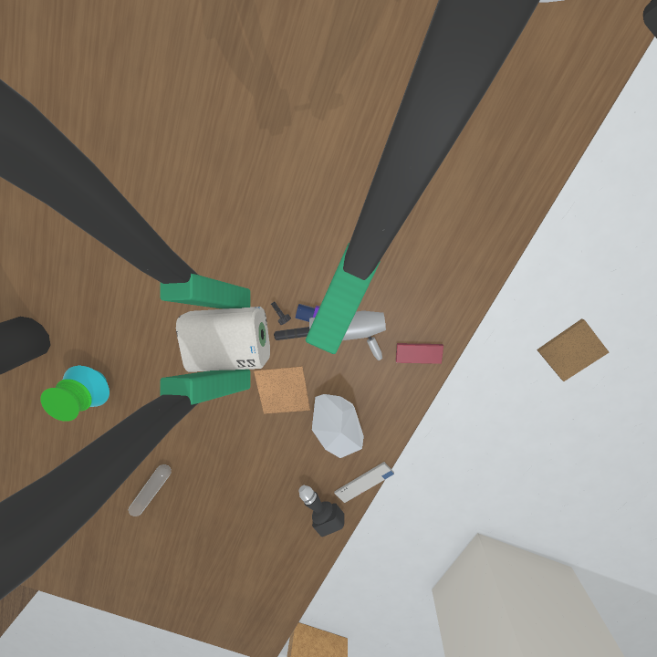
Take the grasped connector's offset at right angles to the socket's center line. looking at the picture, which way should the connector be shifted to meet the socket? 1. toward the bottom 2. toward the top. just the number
2
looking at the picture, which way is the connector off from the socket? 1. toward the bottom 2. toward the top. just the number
1
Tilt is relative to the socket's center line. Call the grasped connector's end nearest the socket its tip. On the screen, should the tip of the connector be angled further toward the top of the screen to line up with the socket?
Yes
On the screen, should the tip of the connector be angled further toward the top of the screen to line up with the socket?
Yes
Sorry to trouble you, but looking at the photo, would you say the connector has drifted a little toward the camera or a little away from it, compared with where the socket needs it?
away
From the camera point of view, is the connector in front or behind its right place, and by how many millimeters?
Behind, 2.3 mm
